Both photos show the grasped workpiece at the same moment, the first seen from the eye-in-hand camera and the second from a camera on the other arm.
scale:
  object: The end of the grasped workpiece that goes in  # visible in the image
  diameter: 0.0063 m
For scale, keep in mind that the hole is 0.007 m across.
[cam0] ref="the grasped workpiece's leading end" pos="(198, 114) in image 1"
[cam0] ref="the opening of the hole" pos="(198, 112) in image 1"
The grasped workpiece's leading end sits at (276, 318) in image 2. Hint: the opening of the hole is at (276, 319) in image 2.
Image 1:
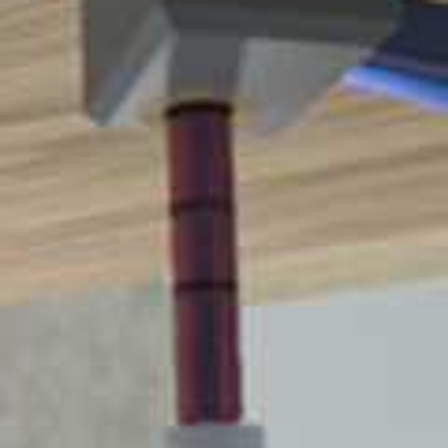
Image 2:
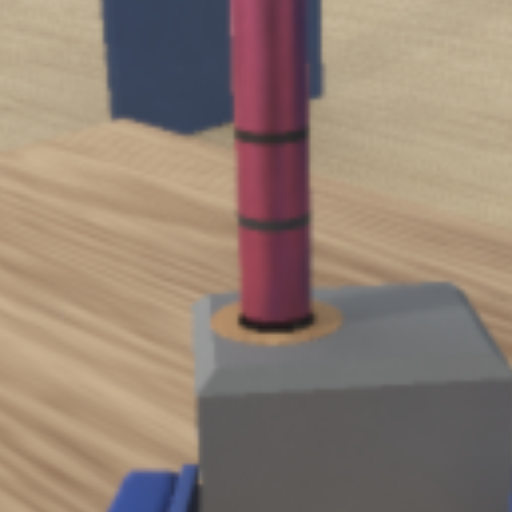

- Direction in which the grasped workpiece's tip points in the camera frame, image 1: [-0.03, -1.00, 0.05]
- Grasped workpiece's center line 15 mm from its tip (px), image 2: (272, 153)
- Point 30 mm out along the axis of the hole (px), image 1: (210, 427)
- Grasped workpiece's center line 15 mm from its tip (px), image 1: (204, 270)

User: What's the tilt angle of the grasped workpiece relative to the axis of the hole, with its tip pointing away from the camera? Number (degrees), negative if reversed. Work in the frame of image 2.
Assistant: 0
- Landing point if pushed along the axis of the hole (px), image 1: (198, 112)
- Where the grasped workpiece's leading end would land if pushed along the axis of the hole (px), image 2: (276, 319)
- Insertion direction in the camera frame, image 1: [-0.03, -1.00, 0.05]
